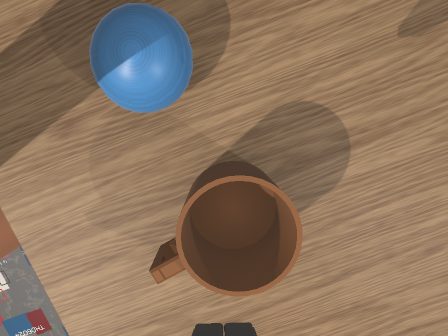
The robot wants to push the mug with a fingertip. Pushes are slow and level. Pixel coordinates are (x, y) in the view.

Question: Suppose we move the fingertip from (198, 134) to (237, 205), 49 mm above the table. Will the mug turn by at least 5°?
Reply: Yes.

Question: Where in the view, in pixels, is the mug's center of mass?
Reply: (228, 221)

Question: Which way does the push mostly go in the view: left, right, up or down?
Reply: down
